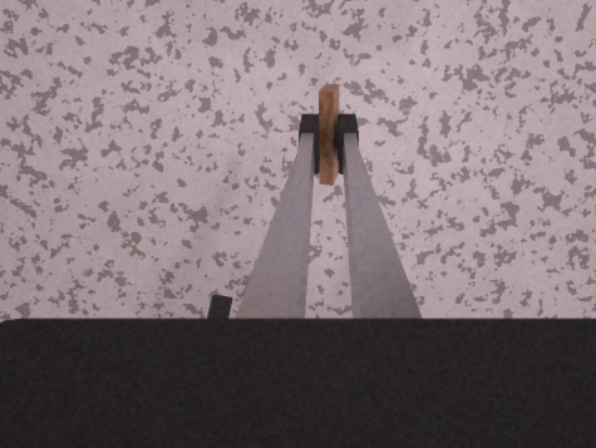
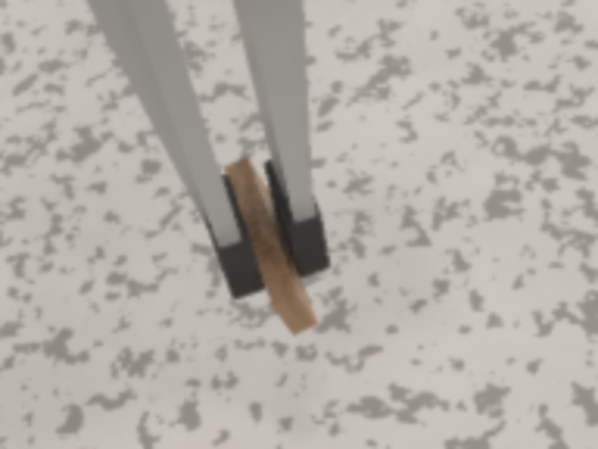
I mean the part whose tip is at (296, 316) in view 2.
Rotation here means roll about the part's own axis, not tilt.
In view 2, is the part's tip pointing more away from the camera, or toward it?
toward
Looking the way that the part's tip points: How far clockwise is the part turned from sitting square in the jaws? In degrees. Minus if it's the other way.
12
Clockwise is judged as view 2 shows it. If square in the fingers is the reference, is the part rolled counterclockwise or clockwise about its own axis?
counterclockwise
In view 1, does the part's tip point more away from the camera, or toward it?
away
